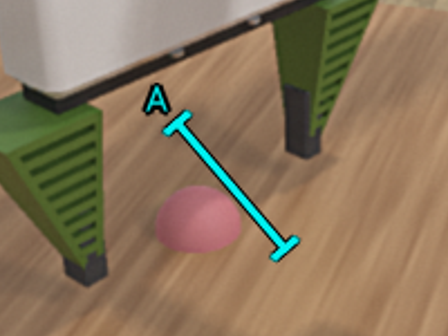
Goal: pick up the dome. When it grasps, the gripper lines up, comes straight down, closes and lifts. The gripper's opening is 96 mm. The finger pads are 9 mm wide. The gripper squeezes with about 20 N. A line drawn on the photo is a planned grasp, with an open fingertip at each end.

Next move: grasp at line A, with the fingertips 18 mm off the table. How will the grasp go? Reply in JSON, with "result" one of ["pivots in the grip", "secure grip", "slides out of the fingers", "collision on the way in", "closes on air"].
{"result": "closes on air"}
